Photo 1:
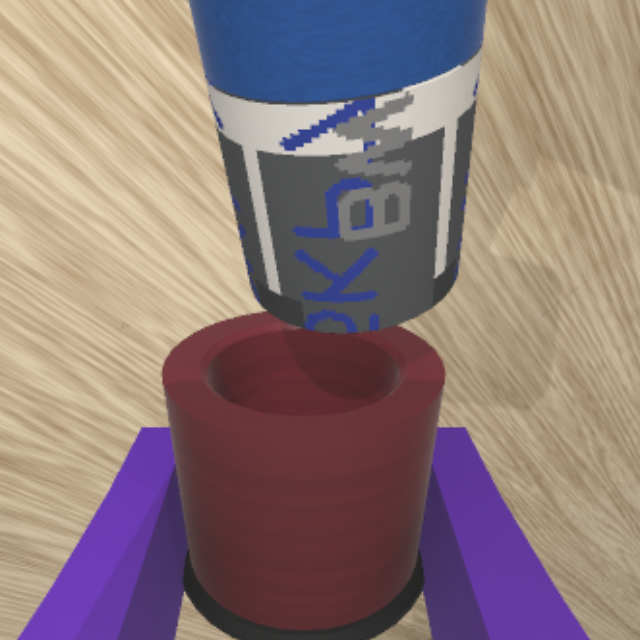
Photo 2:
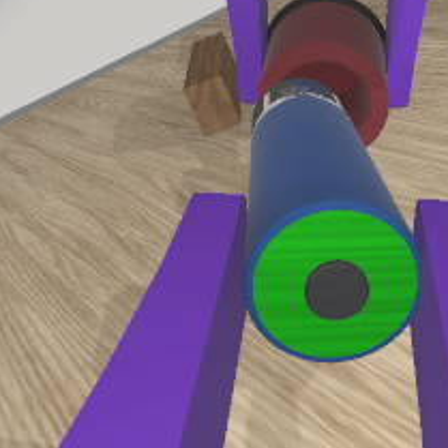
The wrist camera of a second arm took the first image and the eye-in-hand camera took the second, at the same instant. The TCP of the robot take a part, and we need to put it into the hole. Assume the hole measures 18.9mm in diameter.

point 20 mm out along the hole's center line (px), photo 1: (303, 133)
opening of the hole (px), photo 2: (323, 105)
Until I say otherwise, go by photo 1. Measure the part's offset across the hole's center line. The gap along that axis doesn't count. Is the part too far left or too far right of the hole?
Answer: right
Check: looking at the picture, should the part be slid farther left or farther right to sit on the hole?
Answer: Farther left
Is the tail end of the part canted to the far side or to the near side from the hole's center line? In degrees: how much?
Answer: near side, 16°
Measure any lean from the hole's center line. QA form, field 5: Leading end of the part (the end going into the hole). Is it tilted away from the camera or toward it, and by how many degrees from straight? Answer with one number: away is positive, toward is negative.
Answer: 16°
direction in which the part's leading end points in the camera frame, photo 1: [0.11, 0.64, 0.76]
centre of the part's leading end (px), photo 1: (352, 270)
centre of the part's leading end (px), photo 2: (299, 124)
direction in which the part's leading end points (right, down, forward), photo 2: [-0.11, -0.35, 0.93]
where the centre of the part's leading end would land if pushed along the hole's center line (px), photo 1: (347, 364)
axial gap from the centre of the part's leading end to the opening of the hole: 9.3 mm
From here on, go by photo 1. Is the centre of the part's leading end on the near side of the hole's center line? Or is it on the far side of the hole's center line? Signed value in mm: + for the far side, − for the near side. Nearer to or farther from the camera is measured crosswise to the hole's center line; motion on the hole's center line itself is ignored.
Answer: -0.4
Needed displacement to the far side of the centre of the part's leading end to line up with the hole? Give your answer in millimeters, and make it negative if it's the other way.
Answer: 0.4
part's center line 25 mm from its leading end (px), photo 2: (308, 164)
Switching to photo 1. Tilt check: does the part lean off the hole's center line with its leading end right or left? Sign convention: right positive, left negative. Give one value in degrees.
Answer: 6
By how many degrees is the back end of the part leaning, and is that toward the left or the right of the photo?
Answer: 6°, toward the left.
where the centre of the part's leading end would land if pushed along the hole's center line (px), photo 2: (302, 102)
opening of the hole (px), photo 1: (303, 361)
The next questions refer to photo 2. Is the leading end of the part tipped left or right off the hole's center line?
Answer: left
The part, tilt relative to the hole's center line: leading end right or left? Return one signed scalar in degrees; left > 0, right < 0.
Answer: 5
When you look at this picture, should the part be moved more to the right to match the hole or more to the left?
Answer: right
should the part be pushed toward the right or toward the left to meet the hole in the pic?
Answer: toward the right
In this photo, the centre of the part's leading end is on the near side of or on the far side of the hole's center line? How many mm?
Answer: near side, 0.2 mm
